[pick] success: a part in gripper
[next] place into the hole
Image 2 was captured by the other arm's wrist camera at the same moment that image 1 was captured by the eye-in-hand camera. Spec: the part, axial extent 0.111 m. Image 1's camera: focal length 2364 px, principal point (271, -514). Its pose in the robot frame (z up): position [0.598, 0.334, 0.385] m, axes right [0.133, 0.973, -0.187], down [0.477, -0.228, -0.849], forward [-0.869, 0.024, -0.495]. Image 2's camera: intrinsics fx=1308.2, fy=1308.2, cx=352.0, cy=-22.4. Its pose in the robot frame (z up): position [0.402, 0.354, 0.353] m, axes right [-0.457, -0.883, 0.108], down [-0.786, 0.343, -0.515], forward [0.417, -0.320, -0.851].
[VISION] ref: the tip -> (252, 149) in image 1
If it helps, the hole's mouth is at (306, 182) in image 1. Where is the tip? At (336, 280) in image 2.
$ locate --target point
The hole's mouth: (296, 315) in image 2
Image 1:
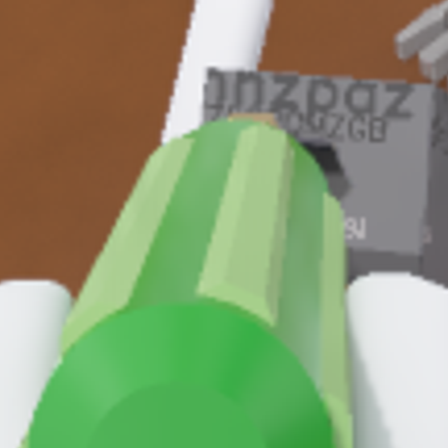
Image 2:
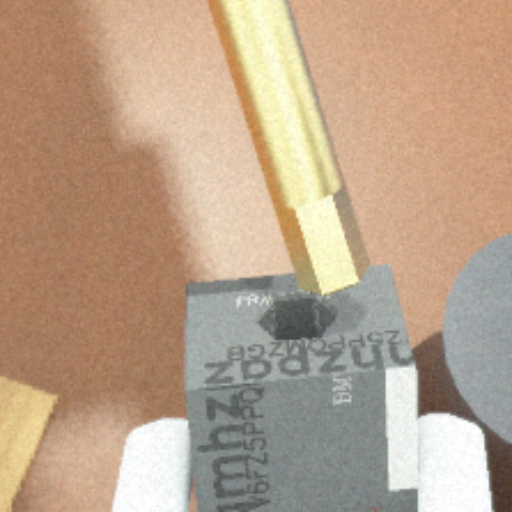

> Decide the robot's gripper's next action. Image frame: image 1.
Swing the part's back end 12° to the left and 12° toward the top of the picture, pivoting on its tip. Roll it 5° clockwise, as seen from its back end. Shift the part 4.0 mm to the right and 2.7 mm toward the bottom of the picture. Then push it straight in.
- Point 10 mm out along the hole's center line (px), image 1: (282, 174)
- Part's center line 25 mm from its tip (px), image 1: (242, 192)
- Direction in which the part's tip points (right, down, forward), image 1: [0.02, 0.13, 0.99]
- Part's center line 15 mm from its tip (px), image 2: (294, 145)
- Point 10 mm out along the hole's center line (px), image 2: (291, 233)
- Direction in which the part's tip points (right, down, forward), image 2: [0.28, 0.94, 0.18]
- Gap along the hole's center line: 5.4 mm
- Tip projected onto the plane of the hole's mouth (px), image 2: (338, 324)
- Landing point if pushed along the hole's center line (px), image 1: (265, 154)
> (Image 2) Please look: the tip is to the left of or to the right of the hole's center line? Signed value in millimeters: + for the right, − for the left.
4.4
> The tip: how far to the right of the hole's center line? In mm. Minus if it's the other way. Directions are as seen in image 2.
4.4
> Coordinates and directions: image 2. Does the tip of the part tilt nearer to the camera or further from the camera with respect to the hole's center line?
Nearer
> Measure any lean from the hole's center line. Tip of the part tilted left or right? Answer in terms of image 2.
Right
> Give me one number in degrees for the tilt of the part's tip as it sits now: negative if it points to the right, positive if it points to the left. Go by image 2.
-14°
